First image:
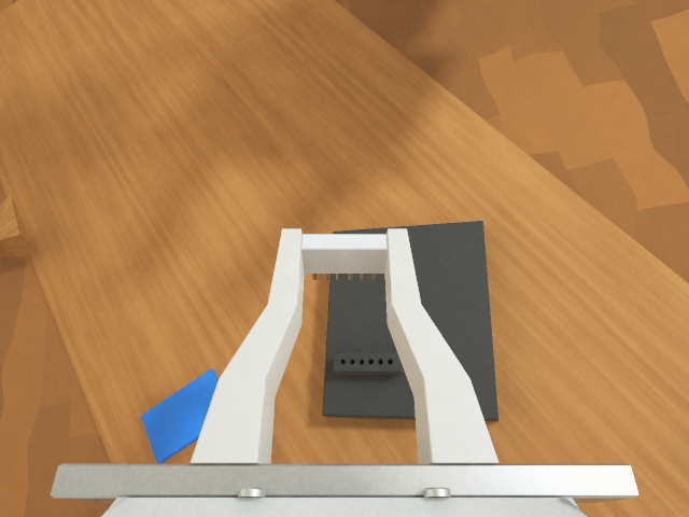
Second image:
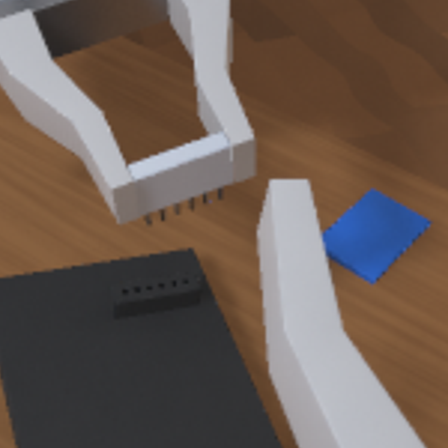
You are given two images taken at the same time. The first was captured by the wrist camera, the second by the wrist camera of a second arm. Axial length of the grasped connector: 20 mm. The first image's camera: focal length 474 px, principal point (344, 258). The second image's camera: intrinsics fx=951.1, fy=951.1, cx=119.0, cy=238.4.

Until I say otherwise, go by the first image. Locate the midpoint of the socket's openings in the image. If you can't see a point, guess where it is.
(366, 361)

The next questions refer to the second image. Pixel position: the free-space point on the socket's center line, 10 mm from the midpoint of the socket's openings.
(159, 261)

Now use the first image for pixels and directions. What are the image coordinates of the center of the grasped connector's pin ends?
(344, 278)

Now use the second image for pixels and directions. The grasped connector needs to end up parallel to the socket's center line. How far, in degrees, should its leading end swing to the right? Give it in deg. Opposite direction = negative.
-9

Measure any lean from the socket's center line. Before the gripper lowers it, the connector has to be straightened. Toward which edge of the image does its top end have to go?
Right

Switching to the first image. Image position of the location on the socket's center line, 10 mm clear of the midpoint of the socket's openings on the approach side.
(360, 356)

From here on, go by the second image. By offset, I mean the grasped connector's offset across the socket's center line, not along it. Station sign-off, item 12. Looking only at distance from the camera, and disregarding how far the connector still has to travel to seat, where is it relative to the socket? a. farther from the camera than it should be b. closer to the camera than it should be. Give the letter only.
b

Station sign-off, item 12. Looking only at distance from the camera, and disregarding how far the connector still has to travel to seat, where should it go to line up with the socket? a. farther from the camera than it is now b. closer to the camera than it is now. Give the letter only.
a

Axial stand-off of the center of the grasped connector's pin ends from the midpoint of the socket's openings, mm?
44.4 mm

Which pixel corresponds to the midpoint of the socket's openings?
(156, 286)

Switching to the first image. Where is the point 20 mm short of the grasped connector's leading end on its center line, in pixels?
(344, 241)

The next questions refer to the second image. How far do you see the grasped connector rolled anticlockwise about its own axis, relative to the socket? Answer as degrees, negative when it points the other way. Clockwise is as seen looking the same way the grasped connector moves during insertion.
3

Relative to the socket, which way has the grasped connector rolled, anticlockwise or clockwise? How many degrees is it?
Anticlockwise, 3°

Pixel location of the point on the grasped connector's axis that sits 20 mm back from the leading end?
(178, 156)

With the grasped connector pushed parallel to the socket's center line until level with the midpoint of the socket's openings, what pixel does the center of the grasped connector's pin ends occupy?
(165, 333)

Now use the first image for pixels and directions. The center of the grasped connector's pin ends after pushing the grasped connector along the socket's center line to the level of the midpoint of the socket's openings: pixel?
(373, 318)

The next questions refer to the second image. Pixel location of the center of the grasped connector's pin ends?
(185, 210)

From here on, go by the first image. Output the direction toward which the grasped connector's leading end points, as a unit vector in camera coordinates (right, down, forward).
[0.00, 0.50, 0.87]

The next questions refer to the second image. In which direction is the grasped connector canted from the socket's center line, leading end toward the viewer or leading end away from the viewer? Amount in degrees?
Away, 13°

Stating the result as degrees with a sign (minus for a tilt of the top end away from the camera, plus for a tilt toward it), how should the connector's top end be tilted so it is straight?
-13°

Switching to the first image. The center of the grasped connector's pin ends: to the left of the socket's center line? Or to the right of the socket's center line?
Right
